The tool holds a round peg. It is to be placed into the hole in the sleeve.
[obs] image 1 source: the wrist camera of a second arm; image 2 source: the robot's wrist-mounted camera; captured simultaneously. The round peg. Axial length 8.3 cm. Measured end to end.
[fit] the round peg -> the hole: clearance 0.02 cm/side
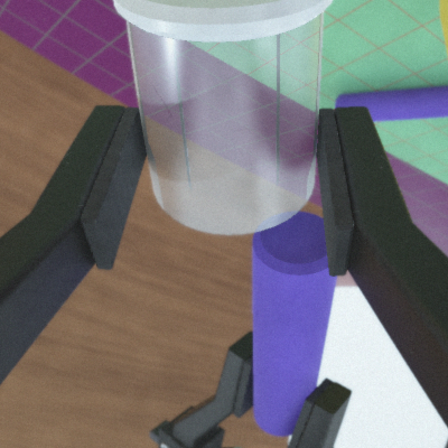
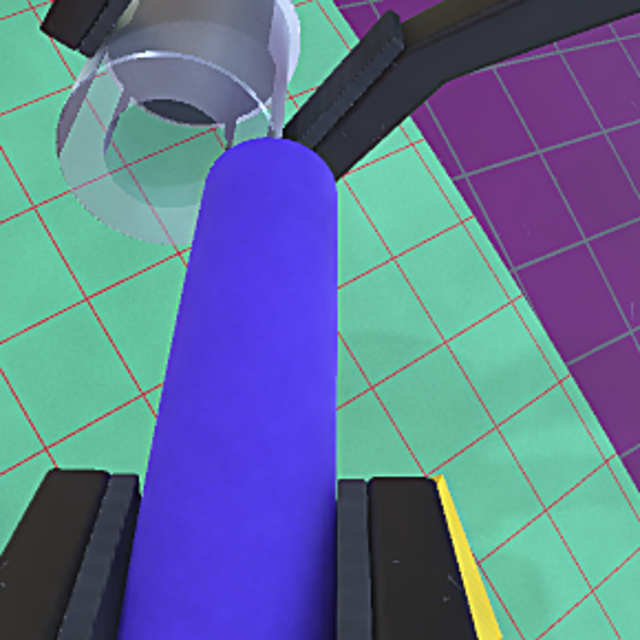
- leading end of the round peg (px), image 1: (297, 236)
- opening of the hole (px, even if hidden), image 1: (233, 177)
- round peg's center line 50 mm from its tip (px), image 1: (286, 364)
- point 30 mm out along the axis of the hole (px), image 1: (239, 272)
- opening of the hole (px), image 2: (165, 155)
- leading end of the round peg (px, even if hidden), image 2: (271, 190)
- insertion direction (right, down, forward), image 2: [0.02, -0.70, 0.71]
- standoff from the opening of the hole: 7.8 mm
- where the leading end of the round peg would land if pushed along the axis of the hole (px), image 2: (274, 159)
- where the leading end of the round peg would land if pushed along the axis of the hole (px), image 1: (299, 207)

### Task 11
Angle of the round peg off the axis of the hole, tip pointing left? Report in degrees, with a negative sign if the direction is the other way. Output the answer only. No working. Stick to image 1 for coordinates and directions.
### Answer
-1

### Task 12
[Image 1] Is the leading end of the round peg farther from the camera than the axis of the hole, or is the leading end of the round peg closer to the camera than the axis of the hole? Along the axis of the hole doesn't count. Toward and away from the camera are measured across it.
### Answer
closer

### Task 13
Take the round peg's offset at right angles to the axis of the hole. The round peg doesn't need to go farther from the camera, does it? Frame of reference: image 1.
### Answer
Yes, it does.

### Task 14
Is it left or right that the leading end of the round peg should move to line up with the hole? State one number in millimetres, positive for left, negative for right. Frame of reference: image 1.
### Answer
12.2

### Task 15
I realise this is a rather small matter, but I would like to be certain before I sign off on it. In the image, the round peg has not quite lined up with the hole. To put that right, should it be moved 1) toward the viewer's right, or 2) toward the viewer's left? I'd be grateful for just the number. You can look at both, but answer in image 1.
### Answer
2

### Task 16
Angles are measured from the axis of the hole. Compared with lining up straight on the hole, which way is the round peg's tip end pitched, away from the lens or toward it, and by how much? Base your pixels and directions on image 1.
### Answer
Away from the lens, 2°

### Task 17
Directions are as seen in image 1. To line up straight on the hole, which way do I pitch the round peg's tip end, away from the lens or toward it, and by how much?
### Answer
Toward the lens, 2°
